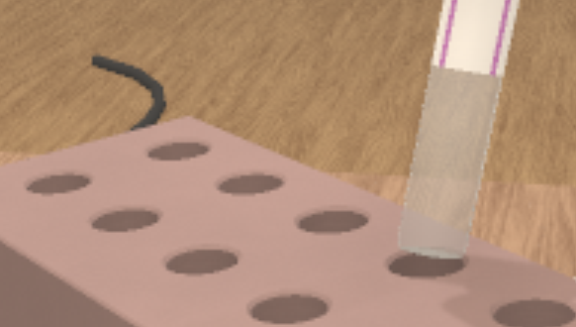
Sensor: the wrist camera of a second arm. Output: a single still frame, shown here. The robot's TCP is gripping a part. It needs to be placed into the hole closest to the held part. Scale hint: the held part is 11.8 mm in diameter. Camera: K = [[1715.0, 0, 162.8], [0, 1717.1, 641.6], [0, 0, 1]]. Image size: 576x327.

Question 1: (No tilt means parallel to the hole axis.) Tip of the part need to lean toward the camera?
No
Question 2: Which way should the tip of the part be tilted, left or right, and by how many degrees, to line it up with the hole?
Right, 11.9 degrees
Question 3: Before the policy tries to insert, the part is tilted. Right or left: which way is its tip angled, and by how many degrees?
Left, 11.9 degrees
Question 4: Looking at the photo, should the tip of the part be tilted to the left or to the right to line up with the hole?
To the right.
